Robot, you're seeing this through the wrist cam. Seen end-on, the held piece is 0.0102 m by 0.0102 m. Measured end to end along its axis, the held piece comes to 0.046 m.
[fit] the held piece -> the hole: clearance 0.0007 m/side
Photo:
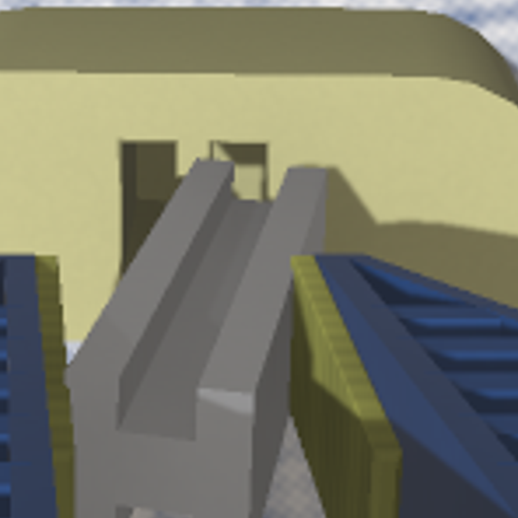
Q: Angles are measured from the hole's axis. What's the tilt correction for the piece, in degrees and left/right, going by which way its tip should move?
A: 7° left

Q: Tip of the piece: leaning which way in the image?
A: Right

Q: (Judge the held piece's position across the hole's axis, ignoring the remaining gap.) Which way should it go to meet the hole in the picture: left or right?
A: Left

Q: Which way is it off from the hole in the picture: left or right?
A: Right

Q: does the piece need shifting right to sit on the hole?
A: no

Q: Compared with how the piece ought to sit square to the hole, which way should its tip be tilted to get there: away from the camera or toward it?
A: Toward it

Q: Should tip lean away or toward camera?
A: toward

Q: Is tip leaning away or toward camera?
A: away
